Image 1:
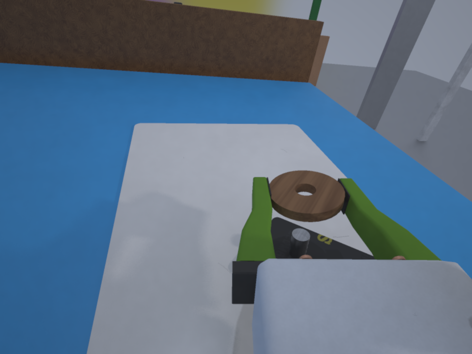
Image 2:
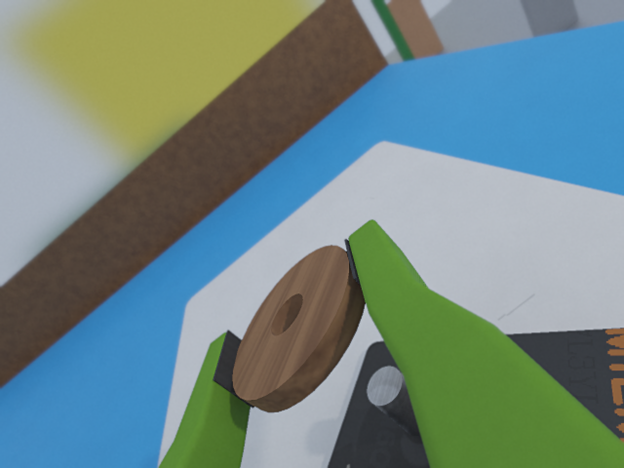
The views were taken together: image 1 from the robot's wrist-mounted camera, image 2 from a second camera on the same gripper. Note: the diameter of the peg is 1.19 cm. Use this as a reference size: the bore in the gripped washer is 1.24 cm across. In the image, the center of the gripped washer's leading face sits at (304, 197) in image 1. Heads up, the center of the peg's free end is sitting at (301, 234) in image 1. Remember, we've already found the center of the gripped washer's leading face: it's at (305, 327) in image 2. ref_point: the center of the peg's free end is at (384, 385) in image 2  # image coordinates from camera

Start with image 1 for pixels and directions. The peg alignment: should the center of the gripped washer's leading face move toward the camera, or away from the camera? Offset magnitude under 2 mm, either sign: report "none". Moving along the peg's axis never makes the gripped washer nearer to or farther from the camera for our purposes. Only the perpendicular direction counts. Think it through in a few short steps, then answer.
Image 1: leading end at (304, 197), peg at (301, 234)
Image 2: leading end at (305, 327), peg at (384, 385)
Let g be the gap along the axis, d the offset away from image 1's camera, and s the offset to the right in image 1
s ≈ -2.5 mm
In image 1 it looks 22.0 mm out along the axis: 0.73 g + 0.68 d + 0.01 s = 22.0
In image 2 it looks 2.3 mm across the axis (down is positive): -0.74 d - 0.67 s = 2.3
Solving: g = 31.0 mm, d = -0.8 mm
Final answer: none
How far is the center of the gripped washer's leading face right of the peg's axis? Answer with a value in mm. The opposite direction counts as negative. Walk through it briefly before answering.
Leading end at (304, 197), peg at (301, 234)
Gap along the axis ≈ 30.9 mm
Pushed straight on, it lands at (297, 234)
Its miss has a component of 3.8 px left
Scale that way ≈ 1.54 px/mm
Offset = 3.8 / 1.54 = 2.5 mm
Final answer: -2.5
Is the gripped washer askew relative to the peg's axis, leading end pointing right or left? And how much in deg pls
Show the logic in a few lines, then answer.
Leading end at (304, 197)
10 mm back along its center line: (305, 184)
If it were straight, that would be at (307, 184)
The difference has a component of 1.7 px left
At about 1.76 px/mm, that's 1.7 / 1.76 = 1.0 mm
Its back end leans asin(1.0 / 10) = 6° that way, so its leading end points right
Final answer: 6° right
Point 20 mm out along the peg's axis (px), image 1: (305, 211)
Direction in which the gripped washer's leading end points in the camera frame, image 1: [0.08, 0.84, 0.53]
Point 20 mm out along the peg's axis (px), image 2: (339, 345)
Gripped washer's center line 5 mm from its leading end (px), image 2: (290, 316)
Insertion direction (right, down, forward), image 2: [0.67, 0.67, 0.32]
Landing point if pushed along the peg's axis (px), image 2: (376, 389)
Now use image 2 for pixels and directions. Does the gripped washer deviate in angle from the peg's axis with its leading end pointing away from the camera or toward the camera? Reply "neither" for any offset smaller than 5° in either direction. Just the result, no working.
neither
